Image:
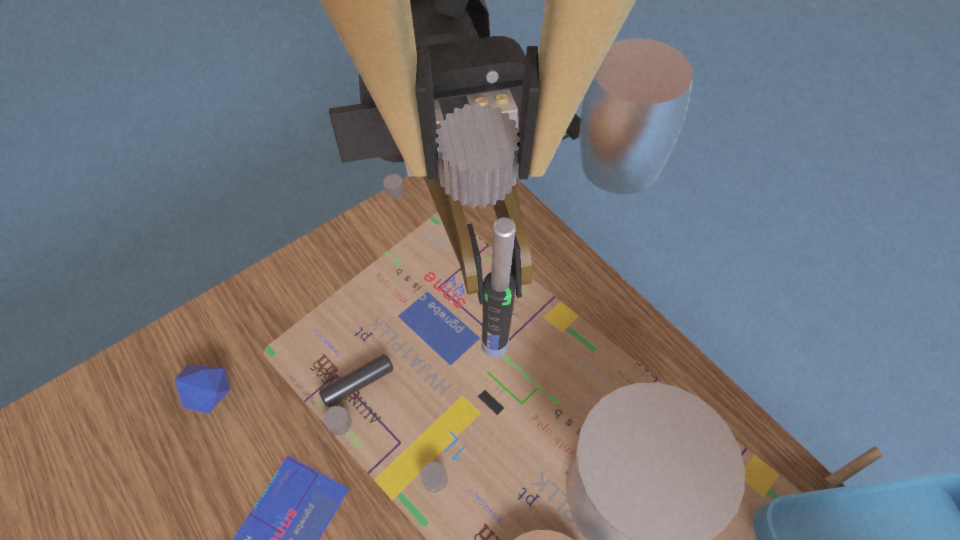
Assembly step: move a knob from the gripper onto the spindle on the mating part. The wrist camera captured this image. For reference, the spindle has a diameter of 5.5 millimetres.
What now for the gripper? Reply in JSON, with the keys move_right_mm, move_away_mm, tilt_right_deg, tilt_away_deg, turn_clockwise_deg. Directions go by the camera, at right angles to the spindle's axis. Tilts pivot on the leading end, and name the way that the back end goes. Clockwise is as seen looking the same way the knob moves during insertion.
{"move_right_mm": 6.9, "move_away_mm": -8.0, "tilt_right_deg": 0, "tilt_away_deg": 0, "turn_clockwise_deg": 0}
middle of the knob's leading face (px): (477, 173)
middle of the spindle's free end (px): (504, 226)
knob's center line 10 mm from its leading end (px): (477, 148)
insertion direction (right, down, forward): [0.00, 0.41, 0.91]
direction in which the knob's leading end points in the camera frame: [0.00, 0.41, 0.91]
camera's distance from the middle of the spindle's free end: 15.2 cm
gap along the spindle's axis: 10.6 mm
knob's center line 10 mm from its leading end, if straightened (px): (477, 148)
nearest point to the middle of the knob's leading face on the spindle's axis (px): (506, 204)
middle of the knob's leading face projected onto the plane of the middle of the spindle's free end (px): (477, 196)
